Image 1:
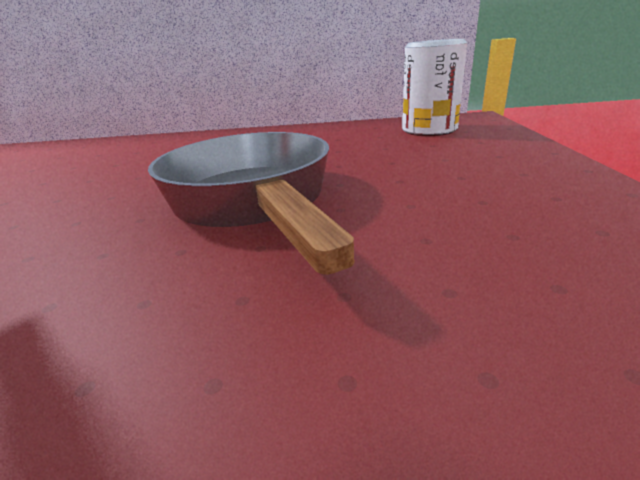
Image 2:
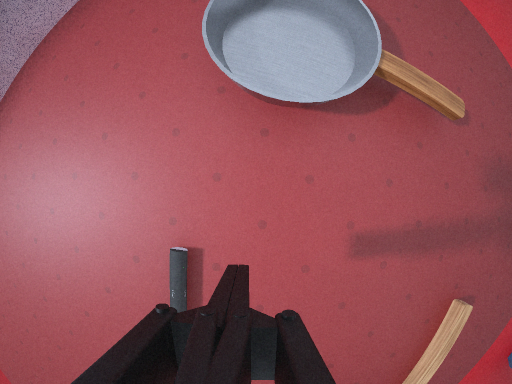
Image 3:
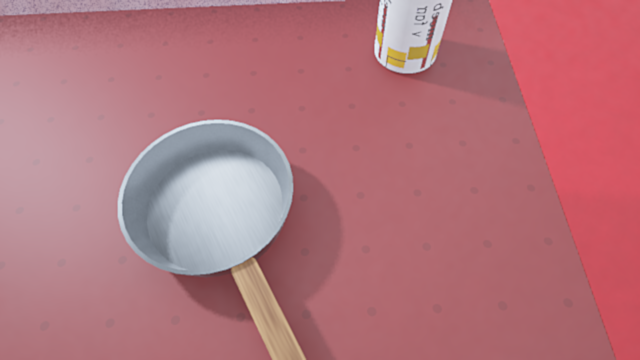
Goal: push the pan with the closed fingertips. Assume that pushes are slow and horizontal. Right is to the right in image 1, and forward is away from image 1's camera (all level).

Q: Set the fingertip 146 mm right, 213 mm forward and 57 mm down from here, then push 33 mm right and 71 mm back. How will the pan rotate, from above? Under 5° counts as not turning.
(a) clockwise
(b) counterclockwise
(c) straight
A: a
